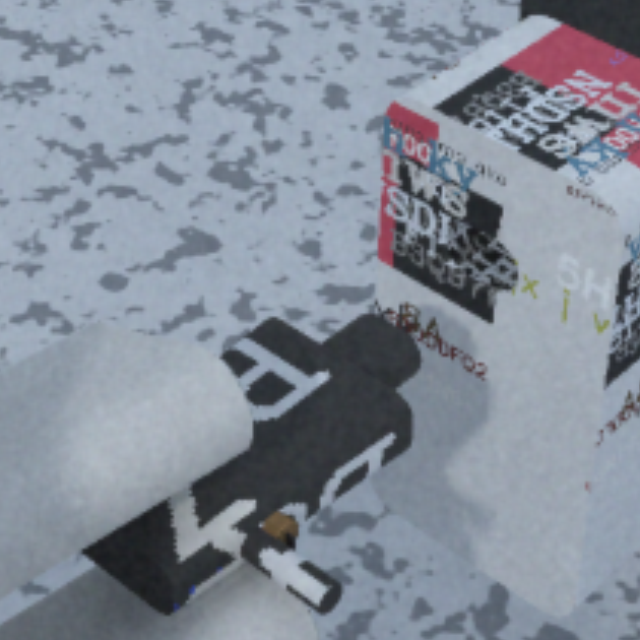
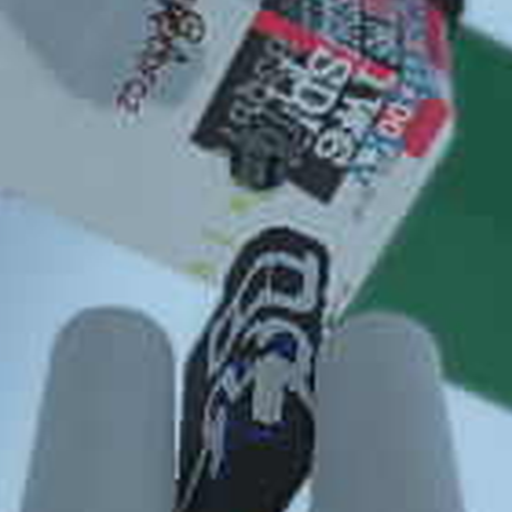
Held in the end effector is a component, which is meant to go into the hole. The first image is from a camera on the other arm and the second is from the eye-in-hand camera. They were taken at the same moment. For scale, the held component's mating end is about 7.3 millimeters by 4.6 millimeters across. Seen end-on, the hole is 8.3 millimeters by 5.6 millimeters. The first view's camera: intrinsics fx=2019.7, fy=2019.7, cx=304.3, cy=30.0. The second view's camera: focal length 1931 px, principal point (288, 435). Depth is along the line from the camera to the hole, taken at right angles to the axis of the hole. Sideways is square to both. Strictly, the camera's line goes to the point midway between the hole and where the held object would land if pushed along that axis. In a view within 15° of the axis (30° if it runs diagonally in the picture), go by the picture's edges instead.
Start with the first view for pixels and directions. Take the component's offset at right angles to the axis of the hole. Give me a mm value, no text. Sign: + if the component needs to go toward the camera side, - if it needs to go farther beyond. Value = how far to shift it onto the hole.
-2
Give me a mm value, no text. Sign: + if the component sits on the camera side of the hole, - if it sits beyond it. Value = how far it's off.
2
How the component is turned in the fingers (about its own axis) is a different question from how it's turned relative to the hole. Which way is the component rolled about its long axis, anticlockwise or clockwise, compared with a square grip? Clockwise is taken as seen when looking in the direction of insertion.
Clockwise
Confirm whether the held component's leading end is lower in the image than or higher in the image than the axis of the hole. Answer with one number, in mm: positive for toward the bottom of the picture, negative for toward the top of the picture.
+1
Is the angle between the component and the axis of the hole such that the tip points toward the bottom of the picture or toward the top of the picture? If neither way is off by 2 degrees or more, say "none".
none
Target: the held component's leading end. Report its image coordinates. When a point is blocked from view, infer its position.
(390, 342)
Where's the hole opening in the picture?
(478, 259)
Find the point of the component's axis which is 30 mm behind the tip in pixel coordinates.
(134, 531)
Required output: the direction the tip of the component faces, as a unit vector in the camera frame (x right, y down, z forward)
[0.68, -0.38, 0.63]
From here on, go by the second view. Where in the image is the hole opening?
(266, 152)
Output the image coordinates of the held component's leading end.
(259, 270)
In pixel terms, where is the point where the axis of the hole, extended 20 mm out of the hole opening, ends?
(256, 270)
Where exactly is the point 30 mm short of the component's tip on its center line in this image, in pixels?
(241, 493)
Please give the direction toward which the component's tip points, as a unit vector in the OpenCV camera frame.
[0.03, -0.58, 0.81]
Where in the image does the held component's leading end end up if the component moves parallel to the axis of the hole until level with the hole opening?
(266, 180)
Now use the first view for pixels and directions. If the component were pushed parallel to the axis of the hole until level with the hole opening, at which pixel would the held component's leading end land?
(501, 260)
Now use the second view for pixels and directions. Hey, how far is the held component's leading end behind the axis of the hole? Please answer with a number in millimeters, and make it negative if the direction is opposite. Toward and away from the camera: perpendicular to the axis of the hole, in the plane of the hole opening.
+3
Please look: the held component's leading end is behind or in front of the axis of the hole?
Behind
